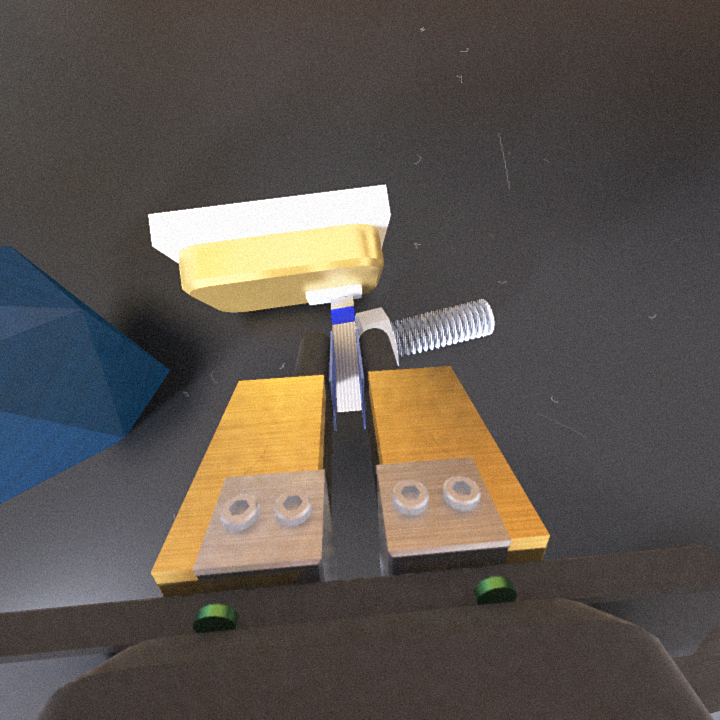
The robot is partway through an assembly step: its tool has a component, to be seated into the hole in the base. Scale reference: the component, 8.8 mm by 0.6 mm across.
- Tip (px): (341, 297)
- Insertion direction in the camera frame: [-0.15, -0.99, 0.05]
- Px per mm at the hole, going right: 2.6

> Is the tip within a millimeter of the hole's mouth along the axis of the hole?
Yes
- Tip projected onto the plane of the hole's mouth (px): (341, 295)

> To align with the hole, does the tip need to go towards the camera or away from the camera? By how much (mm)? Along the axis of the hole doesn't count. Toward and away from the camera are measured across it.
Away, 2.4 mm

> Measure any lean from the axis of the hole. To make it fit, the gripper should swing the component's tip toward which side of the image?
Left

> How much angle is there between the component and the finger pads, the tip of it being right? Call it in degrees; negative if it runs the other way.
0.0

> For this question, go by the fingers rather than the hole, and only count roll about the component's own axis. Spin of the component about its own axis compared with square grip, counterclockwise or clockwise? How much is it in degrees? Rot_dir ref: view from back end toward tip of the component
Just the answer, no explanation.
Counterclockwise, 18.4°

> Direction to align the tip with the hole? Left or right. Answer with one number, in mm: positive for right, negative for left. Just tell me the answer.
-2.5

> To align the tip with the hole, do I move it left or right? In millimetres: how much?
Left, 2.5 mm

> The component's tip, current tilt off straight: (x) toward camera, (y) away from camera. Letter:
y

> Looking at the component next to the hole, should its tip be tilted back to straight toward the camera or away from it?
Its tip should be tilted back toward the camera.

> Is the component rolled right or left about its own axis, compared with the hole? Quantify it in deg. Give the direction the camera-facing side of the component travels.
Left, 18.4°

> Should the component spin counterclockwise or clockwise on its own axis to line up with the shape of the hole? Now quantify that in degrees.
Clockwise, 18.4°
